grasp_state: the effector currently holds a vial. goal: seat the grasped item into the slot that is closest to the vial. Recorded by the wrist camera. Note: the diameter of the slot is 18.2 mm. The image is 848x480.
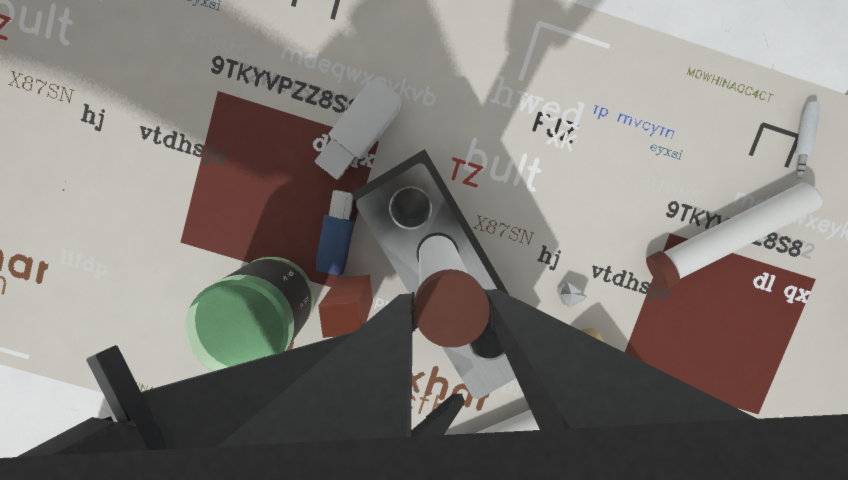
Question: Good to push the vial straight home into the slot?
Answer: Yes. It's lined up and straight, so slide it straight in.
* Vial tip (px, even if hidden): x=437, y=254
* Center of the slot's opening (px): x=437, y=253
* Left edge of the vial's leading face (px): x=420, y=254
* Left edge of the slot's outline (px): x=418, y=253
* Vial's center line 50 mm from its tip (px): x=443, y=276
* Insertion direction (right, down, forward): [-0.01, -0.14, 0.99]
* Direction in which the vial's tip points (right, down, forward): [-0.01, -0.14, 0.99]
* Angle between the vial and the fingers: 0°
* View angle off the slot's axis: 10°
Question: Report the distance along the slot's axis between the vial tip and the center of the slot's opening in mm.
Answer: Unclear when looking along the axis: about 0 to 4 mm. A side view would settle it.
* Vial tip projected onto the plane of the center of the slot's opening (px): x=437, y=254
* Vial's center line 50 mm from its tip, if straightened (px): x=443, y=276
